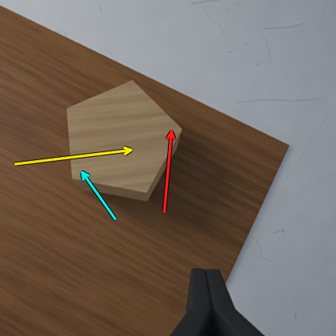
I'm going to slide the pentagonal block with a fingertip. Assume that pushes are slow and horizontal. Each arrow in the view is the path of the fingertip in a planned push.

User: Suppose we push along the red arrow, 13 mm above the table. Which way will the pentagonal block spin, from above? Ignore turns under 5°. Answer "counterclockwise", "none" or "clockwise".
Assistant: counterclockwise
